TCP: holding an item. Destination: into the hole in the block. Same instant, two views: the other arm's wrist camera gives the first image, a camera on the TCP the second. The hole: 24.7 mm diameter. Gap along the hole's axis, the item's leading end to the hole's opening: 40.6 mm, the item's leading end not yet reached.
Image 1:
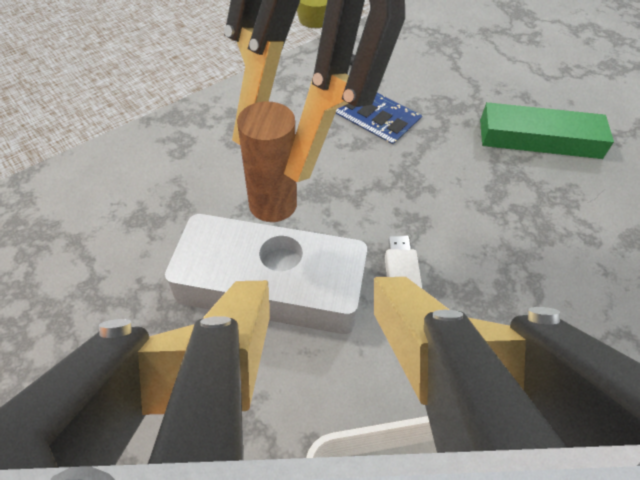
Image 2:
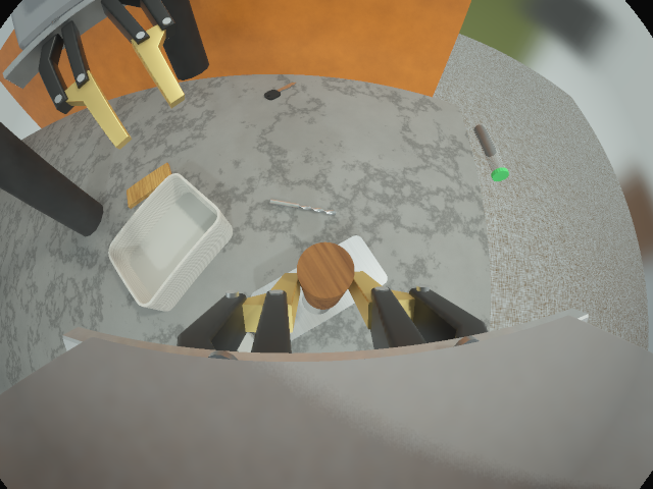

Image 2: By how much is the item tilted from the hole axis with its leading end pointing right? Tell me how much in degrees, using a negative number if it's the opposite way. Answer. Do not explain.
0
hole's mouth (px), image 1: x=281, y=253
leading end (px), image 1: x=273, y=203
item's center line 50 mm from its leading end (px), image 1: x=266, y=126
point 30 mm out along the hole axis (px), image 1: x=278, y=219
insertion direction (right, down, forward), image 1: [-0.02, 0.59, 0.80]
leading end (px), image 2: x=322, y=290
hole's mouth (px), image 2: x=317, y=298
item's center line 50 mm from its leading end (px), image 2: x=325, y=271
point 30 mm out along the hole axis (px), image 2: x=317, y=293
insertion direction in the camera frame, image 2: [-0.03, 0.31, 0.95]
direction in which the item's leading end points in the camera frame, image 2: [-0.03, 0.31, 0.95]
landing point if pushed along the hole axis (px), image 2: x=321, y=298
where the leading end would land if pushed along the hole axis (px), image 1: x=276, y=250
